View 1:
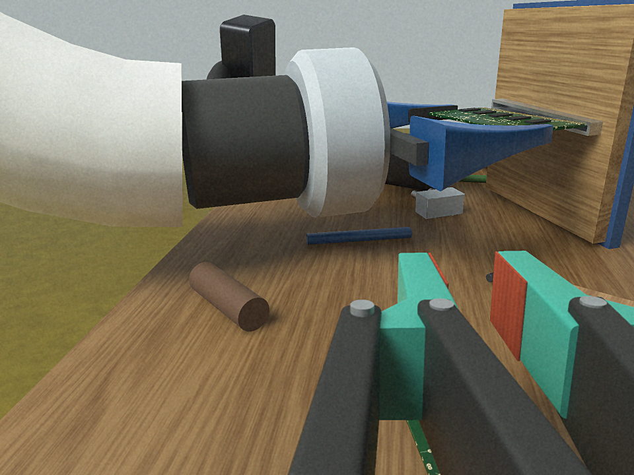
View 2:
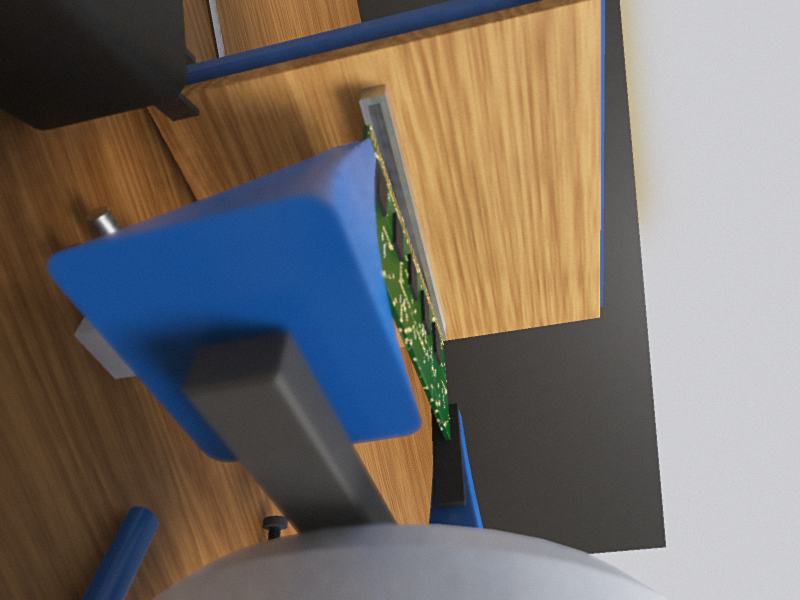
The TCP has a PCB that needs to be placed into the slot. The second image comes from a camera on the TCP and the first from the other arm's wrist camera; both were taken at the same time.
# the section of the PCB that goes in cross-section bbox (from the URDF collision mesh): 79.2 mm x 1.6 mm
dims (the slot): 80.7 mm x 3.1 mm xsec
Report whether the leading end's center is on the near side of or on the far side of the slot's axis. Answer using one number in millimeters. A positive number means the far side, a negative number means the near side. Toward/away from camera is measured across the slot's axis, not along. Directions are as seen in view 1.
0
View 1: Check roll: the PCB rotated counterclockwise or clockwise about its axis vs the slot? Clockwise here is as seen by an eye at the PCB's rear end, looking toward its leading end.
Counterclockwise
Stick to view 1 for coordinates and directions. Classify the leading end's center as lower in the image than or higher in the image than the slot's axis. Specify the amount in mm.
0 mm
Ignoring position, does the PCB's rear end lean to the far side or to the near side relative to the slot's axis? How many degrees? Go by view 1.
5° to the near side
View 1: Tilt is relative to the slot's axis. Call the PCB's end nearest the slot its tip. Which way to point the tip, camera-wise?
Toward the camera.
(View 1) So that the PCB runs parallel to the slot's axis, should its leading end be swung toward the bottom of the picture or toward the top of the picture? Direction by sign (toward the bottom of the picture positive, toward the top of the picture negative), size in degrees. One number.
1
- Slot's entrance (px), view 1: (534,115)
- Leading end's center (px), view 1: (528,115)
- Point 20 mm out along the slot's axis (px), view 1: (502,117)
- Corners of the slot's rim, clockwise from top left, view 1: (493,102), (586,125), (585,131), (493,107)
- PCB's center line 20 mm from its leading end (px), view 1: (498,119)
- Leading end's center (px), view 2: (409,247)
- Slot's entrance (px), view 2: (409,239)
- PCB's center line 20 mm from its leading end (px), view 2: (411,300)
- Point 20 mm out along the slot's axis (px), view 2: (409,284)
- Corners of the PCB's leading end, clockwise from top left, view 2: (365,131), (372,129), (441,331), (436,332)
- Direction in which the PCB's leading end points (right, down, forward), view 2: [-0.01, -0.72, 0.69]
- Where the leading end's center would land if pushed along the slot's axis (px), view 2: (409,239)
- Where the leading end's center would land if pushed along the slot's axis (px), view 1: (534,115)
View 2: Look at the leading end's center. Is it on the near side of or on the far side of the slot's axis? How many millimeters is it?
0 mm
